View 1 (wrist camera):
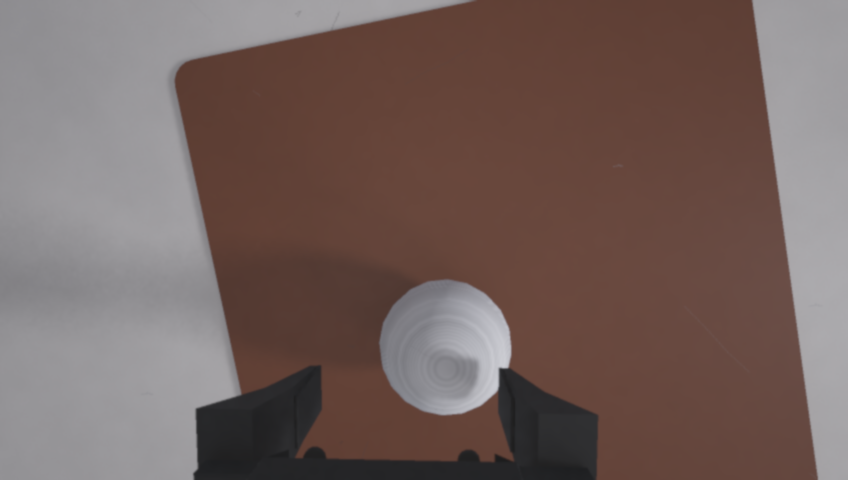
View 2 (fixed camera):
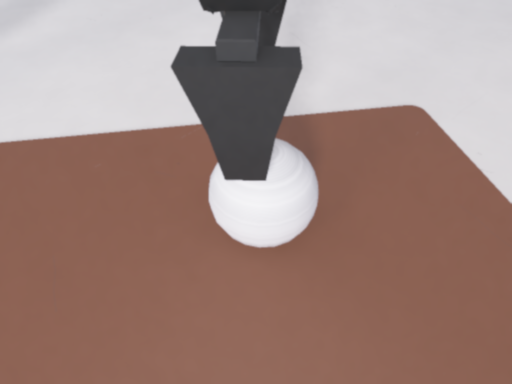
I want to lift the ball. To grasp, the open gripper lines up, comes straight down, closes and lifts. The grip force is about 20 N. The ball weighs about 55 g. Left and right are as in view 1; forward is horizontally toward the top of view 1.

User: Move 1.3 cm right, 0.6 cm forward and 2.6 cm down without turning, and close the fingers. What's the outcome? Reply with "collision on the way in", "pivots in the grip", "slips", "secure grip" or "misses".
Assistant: secure grip

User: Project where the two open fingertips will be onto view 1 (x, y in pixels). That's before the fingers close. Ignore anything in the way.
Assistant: (368, 347) and (520, 349)

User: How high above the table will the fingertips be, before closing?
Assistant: 3.1 cm

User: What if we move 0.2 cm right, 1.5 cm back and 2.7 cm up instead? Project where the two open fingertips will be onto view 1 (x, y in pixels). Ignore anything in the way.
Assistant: (302, 472) and (516, 477)

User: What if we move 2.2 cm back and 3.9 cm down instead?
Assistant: (346, 397) and (485, 399)

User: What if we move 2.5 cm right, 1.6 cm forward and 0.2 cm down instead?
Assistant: (391, 341) and (567, 343)
